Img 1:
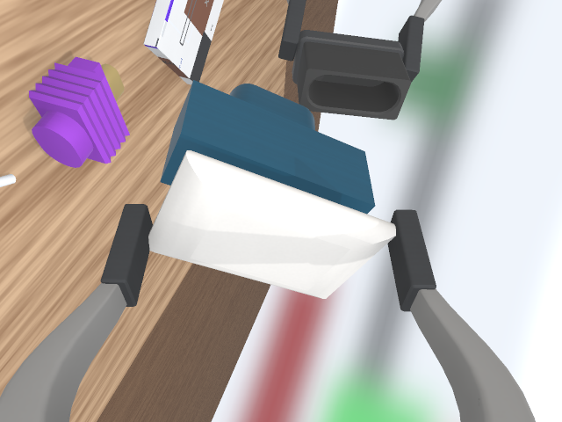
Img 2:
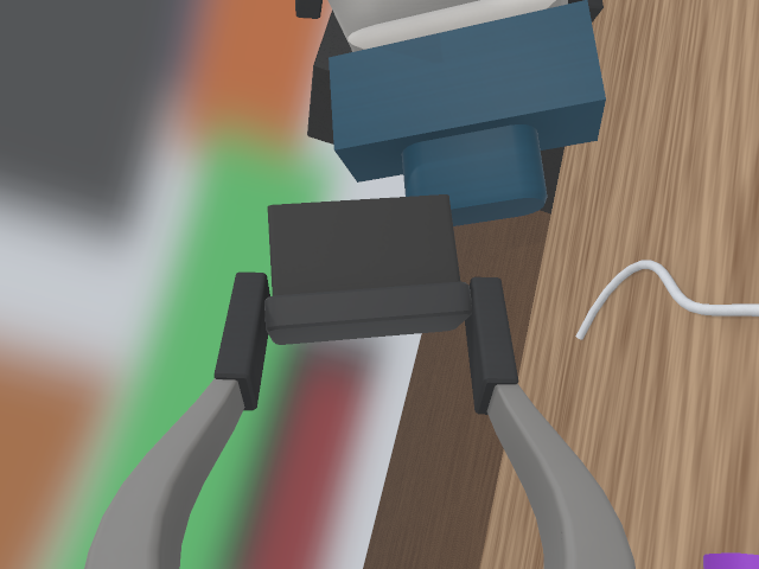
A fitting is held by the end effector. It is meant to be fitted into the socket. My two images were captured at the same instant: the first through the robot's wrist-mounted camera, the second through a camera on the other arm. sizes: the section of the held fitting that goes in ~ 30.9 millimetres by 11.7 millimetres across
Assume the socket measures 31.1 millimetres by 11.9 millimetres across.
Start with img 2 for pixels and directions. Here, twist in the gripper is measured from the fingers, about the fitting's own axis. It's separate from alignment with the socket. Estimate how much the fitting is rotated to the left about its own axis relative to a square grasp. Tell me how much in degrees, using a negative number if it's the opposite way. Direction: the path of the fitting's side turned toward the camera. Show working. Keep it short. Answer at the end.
Across its tip, its midline runs from (412, 224) to (543, 204)
Square in the fingers, that would run from (413, 214) to (537, 214)
So it's rolled about 25° to the left
=> +25
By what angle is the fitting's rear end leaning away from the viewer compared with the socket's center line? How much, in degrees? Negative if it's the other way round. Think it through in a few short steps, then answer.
Tip at (476, 214)
50 mm back along its center line: (453, 20)
If it were straight, that would be at (448, 19)
The difference has a component of 2.0 px away from the viewer
At about 2.7 px/mm, that's 2.0 / 2.7 = 0.7 mm
Its rear end leans asin(0.7 / 50) = 1° that way, so its tip points toward the viewer
=> +1
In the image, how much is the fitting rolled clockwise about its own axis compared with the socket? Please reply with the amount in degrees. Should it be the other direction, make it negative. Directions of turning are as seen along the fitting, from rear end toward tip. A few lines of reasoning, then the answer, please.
Across its tip, its midline runs from (412, 224) to (543, 204)
Matched to the socket, that would run from (411, 217) to (539, 211)
So it's rolled about 19° clockwise
=> +19
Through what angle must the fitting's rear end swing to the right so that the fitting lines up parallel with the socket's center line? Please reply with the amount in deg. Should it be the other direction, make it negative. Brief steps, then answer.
Tip at (476, 214)
50 mm back along its center line: (453, 20)
If it were straight, that would be at (448, 19)
The difference has a component of 4.7 px to the right
At about 4.19 px/mm, that's 4.7 / 4.19 = 1.1 mm
Its rear end leans asin(1.1 / 50) = 1° that way, so its tip points to the left
=> -1
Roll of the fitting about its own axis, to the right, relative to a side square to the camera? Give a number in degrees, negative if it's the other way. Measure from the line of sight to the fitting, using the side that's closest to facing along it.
-3
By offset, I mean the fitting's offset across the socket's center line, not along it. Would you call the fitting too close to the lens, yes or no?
No
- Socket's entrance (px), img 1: (354, 95)
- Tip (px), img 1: (272, 108)
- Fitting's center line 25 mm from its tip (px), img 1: (271, 157)
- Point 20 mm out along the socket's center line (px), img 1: (362, 132)
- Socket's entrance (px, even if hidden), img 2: (358, 214)
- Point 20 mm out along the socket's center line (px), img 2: (349, 125)
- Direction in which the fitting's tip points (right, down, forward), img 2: [0.07, 0.96, -0.25]
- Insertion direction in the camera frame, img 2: [0.10, 0.97, -0.24]
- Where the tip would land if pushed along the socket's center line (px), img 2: (477, 219)
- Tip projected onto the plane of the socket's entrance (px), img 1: (272, 106)
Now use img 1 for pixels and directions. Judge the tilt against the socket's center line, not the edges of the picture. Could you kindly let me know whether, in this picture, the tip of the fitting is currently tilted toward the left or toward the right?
The tip is tilted toward the right.
